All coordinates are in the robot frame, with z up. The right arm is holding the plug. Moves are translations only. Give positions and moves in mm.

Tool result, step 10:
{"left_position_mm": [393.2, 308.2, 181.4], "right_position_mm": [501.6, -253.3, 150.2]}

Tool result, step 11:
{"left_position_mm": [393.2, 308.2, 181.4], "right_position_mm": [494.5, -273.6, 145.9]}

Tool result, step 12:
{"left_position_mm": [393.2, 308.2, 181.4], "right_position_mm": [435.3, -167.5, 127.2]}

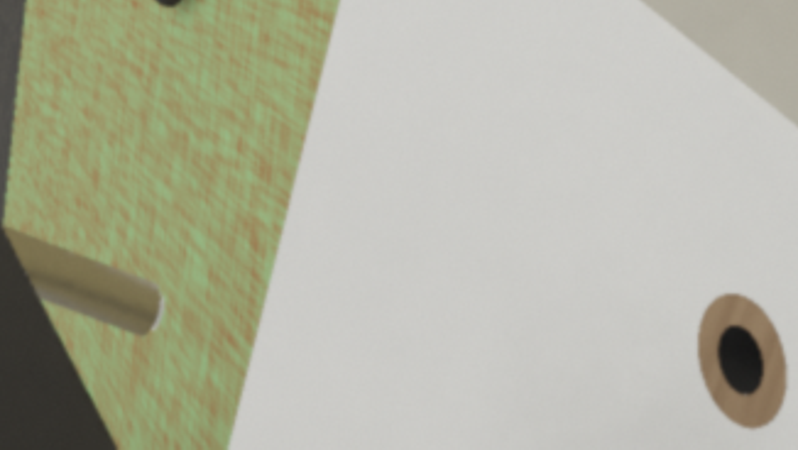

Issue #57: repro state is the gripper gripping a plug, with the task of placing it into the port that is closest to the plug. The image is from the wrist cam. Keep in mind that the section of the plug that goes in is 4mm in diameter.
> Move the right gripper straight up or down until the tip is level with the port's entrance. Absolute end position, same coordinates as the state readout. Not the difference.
[435.3, -167.5, 90.3]

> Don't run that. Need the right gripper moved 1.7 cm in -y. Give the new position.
[435.3, -184.5, 127.2]

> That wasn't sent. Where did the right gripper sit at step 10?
[501.6, -253.3, 150.2]
